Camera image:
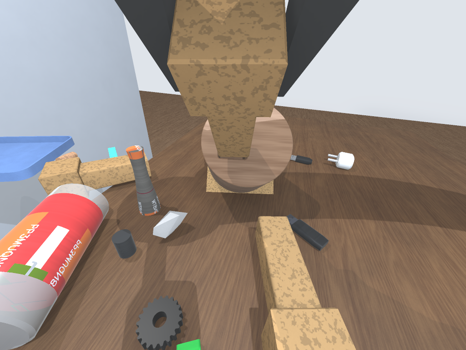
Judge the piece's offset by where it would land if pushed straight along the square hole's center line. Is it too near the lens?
Yes
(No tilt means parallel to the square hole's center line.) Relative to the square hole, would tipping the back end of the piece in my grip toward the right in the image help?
Yes
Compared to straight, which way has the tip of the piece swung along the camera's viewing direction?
Toward the camera
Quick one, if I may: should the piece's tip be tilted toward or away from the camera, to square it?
Away
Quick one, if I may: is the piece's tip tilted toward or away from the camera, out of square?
Toward
